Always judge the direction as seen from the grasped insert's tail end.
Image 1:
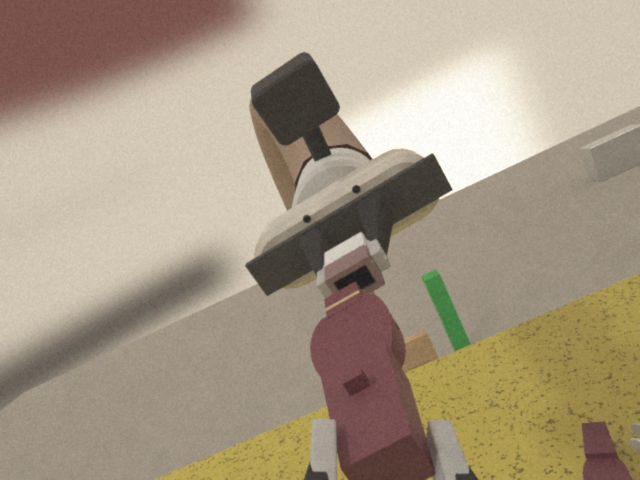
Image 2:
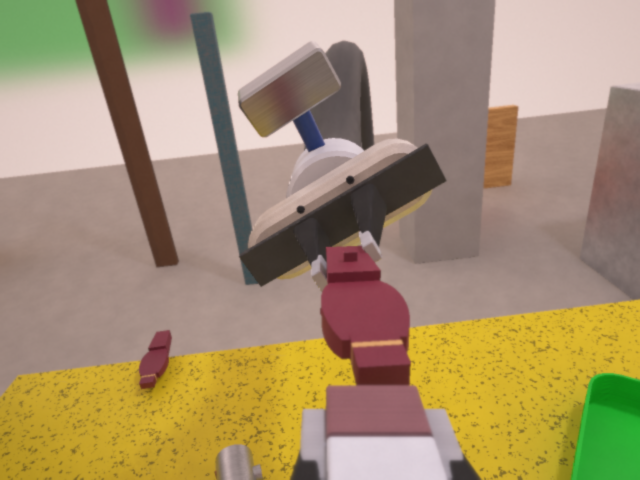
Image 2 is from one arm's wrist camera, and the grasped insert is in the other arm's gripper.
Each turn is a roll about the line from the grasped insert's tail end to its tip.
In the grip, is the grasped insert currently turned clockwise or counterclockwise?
counterclockwise
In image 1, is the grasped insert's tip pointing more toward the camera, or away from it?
away
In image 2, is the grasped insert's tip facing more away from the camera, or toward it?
toward
